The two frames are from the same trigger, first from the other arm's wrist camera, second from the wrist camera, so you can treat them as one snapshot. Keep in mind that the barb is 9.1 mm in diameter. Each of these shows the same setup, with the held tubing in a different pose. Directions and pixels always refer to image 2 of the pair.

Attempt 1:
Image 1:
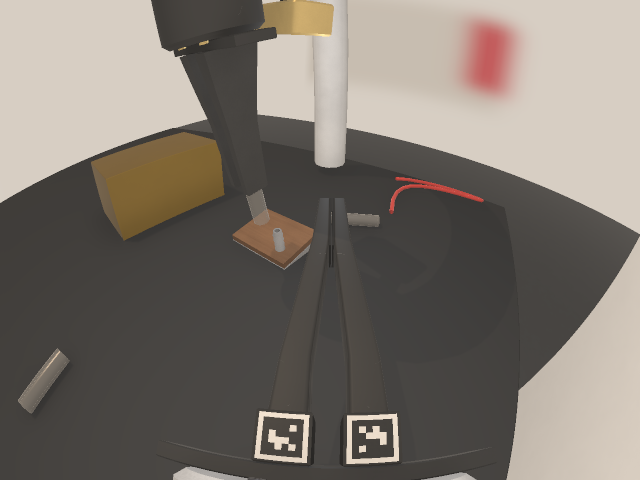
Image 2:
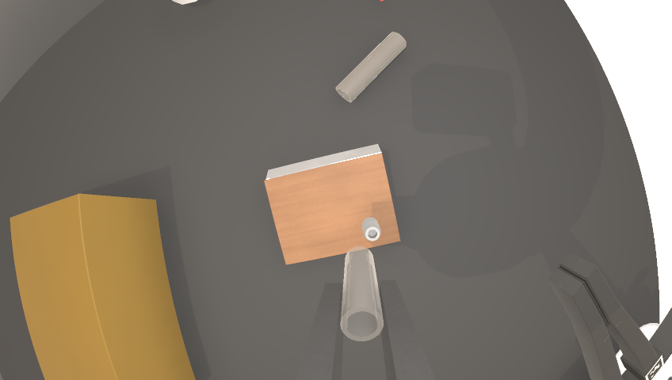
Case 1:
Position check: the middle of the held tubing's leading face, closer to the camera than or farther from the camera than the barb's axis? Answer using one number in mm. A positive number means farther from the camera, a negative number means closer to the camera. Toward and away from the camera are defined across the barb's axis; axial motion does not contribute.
7.7

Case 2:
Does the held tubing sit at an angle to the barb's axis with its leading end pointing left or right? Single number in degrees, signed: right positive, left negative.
1

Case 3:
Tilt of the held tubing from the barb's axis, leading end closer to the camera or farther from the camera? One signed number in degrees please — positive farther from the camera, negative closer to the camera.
-4
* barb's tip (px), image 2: (372, 233)
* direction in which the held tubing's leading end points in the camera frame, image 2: [0.05, -0.16, 0.99]

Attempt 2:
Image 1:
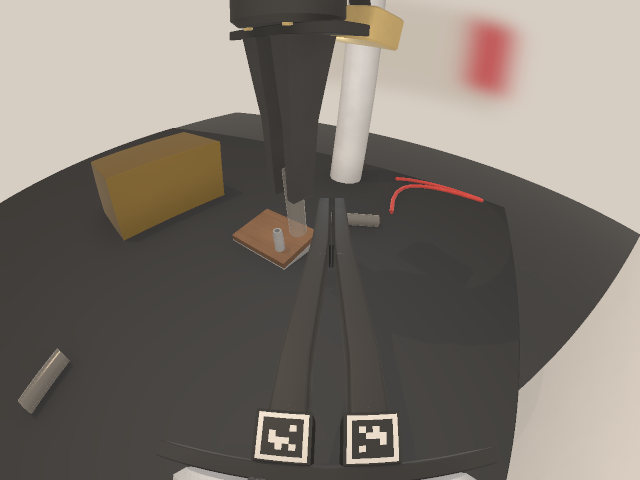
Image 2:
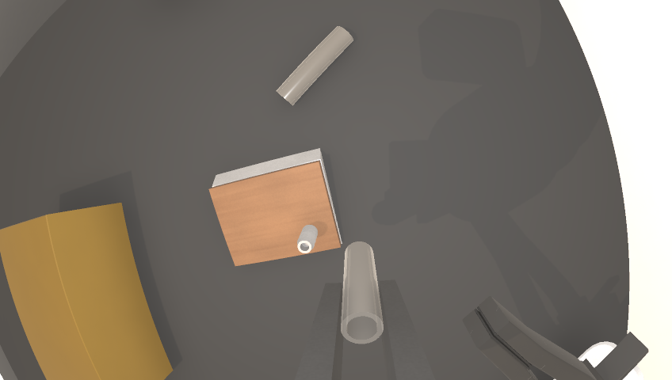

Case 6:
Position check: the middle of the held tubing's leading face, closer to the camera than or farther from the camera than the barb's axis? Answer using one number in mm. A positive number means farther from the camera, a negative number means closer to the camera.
-7.1

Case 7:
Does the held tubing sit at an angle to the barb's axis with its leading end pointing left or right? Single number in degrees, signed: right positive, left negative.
0

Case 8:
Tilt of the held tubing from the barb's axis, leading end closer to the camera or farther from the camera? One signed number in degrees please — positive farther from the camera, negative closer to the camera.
0
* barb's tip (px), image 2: (304, 247)
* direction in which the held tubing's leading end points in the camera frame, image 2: [0.05, -0.24, 0.97]

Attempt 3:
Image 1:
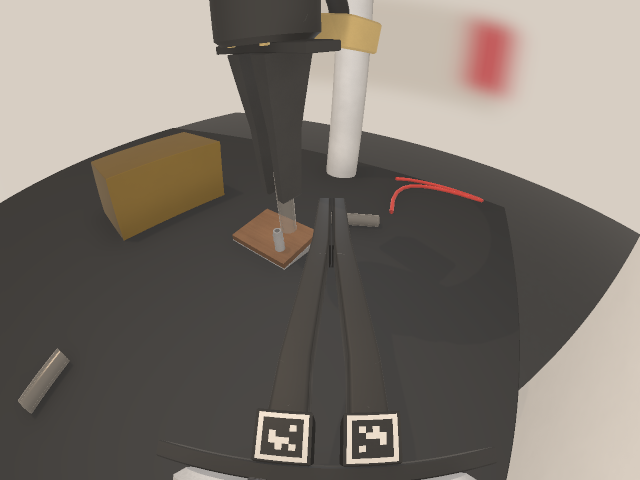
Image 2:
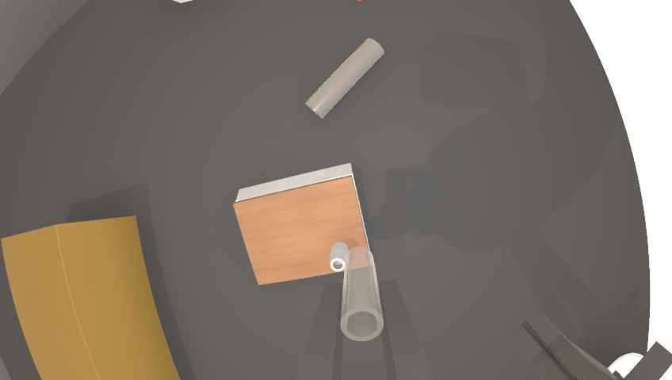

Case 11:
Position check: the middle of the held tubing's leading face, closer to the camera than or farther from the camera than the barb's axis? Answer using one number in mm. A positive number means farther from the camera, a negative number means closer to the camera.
-5.8

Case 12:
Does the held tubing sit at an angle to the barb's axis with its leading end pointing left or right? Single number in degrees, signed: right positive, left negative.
-1

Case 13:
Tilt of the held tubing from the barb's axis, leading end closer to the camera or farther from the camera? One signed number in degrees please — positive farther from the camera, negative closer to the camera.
0
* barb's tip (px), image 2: (337, 264)
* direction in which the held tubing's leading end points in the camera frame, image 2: [0.05, -0.16, 0.99]
